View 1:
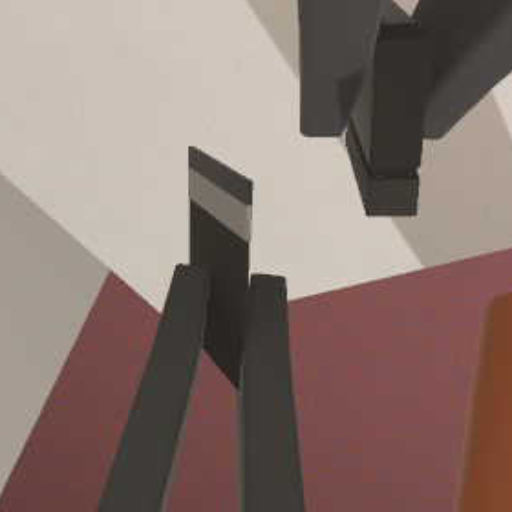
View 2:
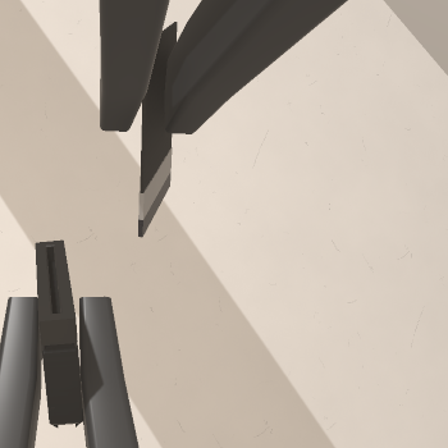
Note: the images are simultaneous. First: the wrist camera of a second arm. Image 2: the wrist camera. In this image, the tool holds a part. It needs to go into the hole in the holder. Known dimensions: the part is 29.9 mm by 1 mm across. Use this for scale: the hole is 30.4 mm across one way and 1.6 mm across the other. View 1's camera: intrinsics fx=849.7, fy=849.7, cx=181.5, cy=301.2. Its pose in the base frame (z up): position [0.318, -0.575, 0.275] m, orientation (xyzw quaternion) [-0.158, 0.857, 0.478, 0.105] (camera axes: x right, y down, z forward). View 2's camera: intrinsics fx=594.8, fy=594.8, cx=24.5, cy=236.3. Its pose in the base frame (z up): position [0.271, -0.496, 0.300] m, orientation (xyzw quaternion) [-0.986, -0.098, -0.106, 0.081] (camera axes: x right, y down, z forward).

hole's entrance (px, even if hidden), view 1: (376,175)
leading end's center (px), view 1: (218,162)
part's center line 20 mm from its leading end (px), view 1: (216,269)
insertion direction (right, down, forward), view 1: [-0.04, -0.90, -0.43]
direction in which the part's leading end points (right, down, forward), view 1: [0.00, -0.93, -0.37]
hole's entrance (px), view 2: (52,275)
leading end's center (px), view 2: (155,209)
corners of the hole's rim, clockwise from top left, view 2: (46,245), (53,245), (60,312), (52,313)
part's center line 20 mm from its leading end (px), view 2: (158,124)
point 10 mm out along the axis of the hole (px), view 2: (48,229)
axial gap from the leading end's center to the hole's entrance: 4.0 mm
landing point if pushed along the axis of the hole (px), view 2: (155,225)
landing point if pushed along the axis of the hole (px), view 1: (217,140)

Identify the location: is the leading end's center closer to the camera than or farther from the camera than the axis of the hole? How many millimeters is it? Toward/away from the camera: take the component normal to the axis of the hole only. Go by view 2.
23.9 mm farther

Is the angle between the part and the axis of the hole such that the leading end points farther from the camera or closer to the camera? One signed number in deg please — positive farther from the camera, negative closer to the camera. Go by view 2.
4.0

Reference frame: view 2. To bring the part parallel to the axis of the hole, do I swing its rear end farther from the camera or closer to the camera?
farther

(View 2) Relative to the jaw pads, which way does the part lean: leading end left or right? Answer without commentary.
right

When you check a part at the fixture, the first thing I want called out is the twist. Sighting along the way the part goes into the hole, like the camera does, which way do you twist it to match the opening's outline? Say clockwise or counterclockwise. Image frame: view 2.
counterclockwise

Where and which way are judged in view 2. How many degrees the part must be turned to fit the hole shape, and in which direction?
23.5° counterclockwise

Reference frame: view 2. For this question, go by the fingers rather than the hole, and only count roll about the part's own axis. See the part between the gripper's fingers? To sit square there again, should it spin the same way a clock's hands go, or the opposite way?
It should spin the opposite way to a clock's hands, by 22.6°.

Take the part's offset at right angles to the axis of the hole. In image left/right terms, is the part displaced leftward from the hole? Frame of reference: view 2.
No

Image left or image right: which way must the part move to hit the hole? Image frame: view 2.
Image left

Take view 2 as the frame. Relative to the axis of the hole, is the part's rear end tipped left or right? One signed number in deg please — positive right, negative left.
2.5

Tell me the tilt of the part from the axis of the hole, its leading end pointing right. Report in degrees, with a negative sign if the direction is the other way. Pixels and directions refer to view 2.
-2.5

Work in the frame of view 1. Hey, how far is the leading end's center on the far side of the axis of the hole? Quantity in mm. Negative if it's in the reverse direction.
20.7

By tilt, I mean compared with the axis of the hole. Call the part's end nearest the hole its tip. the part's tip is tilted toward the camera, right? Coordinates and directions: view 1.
no
